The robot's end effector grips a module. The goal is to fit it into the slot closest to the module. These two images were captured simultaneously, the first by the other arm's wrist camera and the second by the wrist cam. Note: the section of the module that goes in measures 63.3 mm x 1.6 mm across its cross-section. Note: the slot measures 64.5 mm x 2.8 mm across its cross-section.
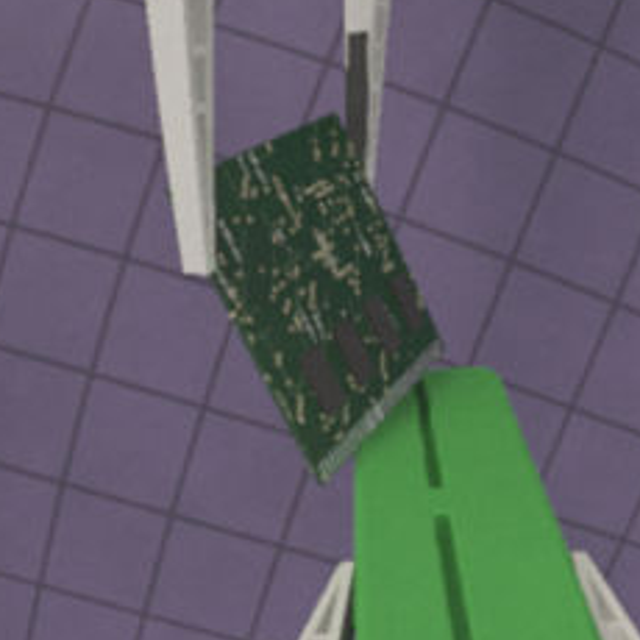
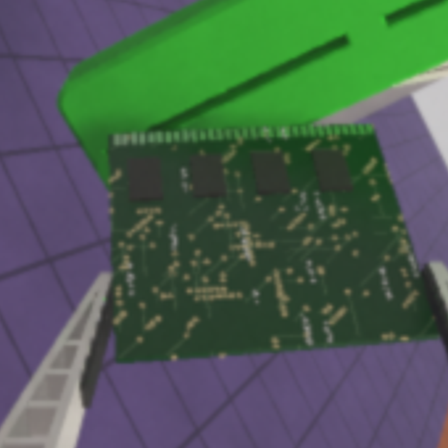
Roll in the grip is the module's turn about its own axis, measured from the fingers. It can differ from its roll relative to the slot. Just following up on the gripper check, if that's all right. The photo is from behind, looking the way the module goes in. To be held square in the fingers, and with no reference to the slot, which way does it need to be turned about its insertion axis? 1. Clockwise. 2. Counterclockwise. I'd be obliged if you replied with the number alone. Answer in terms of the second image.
2
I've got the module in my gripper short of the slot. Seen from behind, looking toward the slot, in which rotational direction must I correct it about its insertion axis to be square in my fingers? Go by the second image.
Counter-clockwise
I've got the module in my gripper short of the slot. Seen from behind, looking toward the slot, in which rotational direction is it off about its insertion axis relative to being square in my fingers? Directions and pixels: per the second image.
Clockwise
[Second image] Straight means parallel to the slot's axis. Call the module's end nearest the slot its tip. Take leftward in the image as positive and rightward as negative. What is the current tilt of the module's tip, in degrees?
5.9°
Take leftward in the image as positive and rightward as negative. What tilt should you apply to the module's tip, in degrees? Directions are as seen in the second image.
-5.9°
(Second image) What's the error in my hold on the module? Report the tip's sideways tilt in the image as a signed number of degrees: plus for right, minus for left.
-5.9°
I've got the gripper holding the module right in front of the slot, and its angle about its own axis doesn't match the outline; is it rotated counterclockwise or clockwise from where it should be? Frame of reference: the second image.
It's rotated 28.2° clockwise from where it should be.
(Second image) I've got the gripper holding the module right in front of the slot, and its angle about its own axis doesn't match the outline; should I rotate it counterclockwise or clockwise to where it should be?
Rotate it 28.2° counterclockwise.
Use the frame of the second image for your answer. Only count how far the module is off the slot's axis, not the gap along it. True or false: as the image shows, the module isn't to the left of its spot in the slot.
True
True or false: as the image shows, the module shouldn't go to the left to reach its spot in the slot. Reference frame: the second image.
False
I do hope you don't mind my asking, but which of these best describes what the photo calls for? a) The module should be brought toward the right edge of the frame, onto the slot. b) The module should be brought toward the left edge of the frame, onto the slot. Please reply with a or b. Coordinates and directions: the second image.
b
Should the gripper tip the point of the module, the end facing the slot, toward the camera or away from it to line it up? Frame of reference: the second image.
Away from it
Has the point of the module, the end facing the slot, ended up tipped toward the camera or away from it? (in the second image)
Toward the camera
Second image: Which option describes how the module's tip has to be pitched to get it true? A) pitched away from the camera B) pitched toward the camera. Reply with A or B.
A
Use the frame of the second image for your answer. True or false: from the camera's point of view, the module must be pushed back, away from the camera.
False
